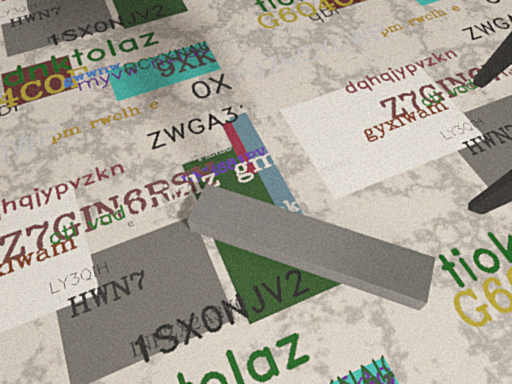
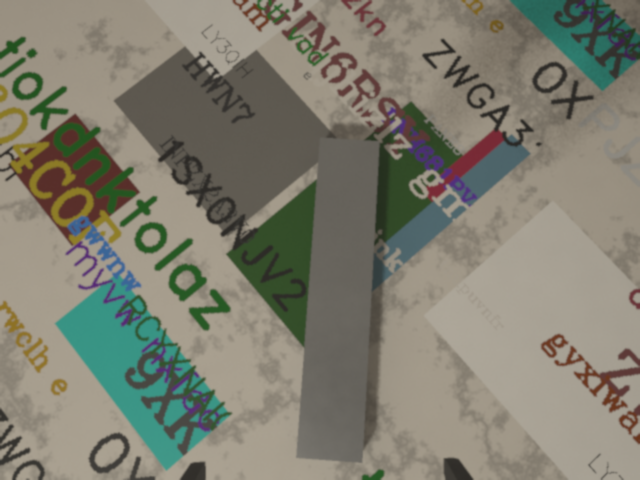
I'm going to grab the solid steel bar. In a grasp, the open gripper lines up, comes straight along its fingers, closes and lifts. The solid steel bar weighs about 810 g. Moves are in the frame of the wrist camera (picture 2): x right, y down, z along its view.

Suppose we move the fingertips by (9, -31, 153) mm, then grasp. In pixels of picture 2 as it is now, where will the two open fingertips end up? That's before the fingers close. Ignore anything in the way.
(281, 292) and (395, 290)

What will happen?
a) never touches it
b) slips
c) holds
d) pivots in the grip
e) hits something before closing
c
